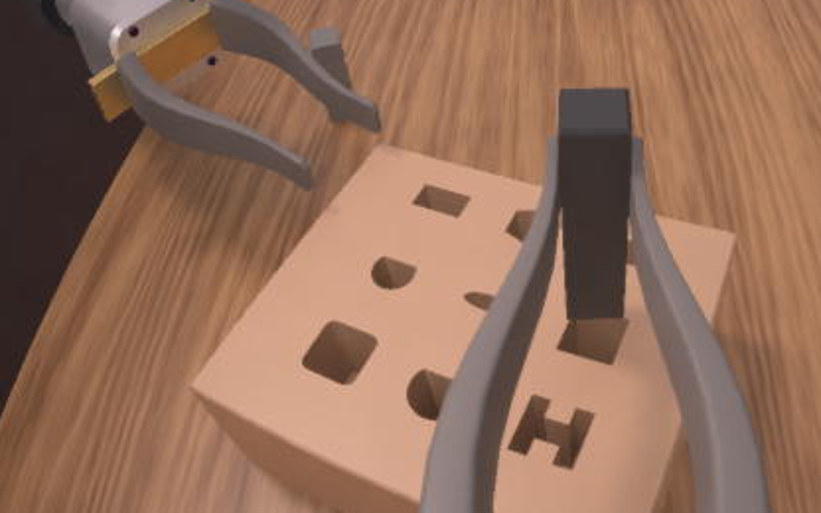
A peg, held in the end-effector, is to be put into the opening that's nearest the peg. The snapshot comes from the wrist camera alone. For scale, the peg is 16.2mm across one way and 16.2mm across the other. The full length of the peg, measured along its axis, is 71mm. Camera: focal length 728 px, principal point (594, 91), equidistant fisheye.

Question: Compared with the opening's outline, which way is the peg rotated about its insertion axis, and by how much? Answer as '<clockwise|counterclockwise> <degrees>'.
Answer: counterclockwise 20
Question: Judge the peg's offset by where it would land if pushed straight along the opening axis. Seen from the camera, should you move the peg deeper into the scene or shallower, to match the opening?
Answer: Shallower
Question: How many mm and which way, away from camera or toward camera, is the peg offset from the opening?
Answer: 4.4 mm away from the camera.
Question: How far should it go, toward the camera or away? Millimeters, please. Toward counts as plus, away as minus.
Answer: +4.4 mm
